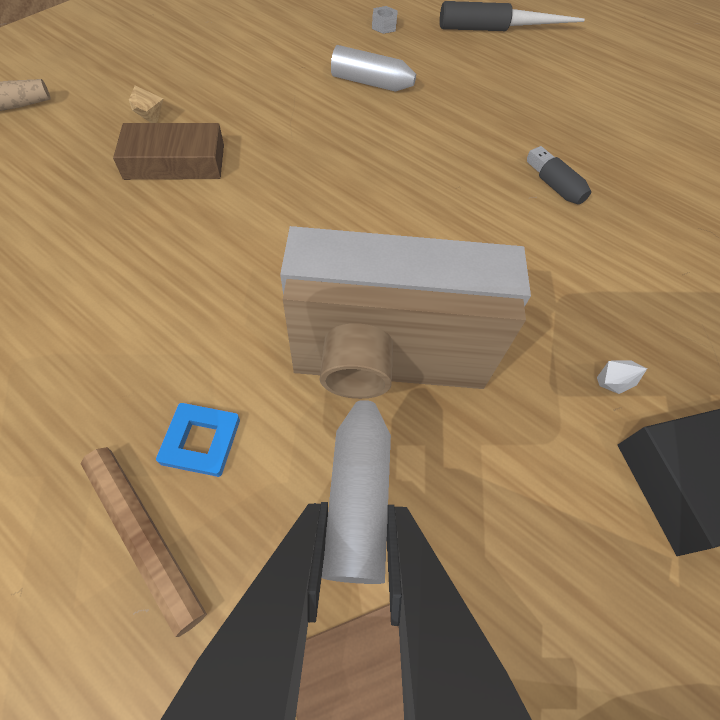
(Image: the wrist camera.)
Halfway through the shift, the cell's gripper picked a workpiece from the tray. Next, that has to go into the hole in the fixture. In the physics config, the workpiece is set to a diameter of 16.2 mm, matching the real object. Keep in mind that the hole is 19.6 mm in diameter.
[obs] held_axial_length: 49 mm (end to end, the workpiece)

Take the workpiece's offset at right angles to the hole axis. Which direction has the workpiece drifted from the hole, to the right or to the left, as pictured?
It has drifted to the right.
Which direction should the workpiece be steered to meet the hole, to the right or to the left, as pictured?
It should be steered to the left.
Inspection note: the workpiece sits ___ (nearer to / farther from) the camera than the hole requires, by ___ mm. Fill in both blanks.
Nearer to, 5.5 mm
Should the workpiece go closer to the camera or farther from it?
Farther
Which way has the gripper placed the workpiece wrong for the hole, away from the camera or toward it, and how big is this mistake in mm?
Toward the camera, 5.5 mm.
